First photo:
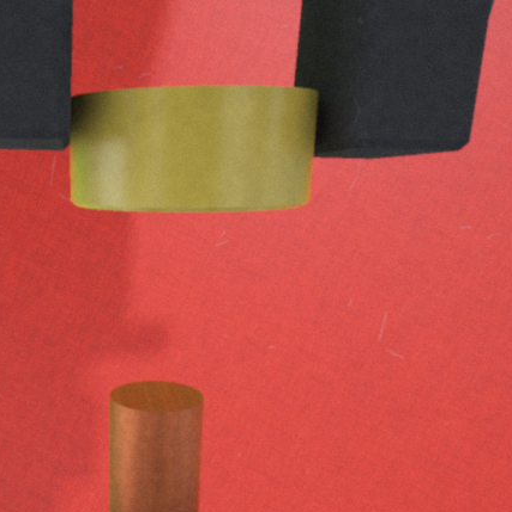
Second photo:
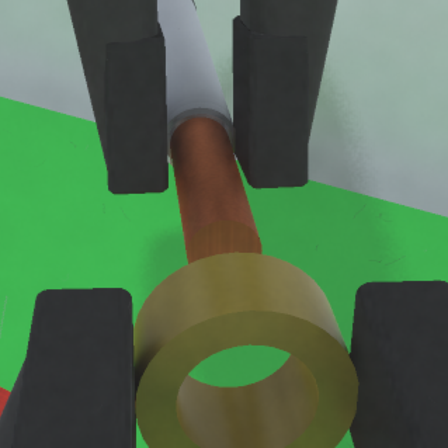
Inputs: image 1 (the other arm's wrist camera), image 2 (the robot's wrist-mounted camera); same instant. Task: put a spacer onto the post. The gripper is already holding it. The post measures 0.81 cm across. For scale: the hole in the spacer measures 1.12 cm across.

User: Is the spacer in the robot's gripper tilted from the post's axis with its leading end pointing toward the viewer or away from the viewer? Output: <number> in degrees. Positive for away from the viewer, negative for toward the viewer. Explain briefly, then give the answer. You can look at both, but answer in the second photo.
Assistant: If it were straight, the spacer would be seen about 41° from end-on
It's seen about 41° from end-on
Its rear end leans 41 - 41 = 0°
So: 0
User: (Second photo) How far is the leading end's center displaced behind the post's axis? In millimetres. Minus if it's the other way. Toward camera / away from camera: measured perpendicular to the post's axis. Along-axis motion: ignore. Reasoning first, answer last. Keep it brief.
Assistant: The second photo: leading end at (233, 336), post at (224, 252)
The first photo: leading end at (186, 203), post at (156, 395)
Let g be the gap along the axis, d the offset away from the second photo's camera, and s the offset to the right in the second photo
s ≈ -0.9 mm
In the second photo it looks 6.9 mm out along the axis: 0.59 g + 0.81 d + 0.01 s = 6.9
In the first photo it looks 14.5 mm out along the axis: 0.94 g + 0.32 d - 0.11 s = 14.5
Solving: g = 16.5 mm, d = -3.5 mm
So: -3.5
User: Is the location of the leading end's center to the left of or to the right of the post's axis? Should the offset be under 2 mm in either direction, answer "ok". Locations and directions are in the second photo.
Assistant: ok
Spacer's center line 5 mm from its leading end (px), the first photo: (189, 133)
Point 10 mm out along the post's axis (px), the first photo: (159, 280)
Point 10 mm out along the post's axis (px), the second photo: (238, 315)
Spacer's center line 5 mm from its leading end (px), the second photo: (242, 379)
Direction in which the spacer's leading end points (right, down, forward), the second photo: [-0.05, -0.33, 0.94]
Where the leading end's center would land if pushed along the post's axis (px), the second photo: (210, 227)
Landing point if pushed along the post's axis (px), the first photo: (179, 408)
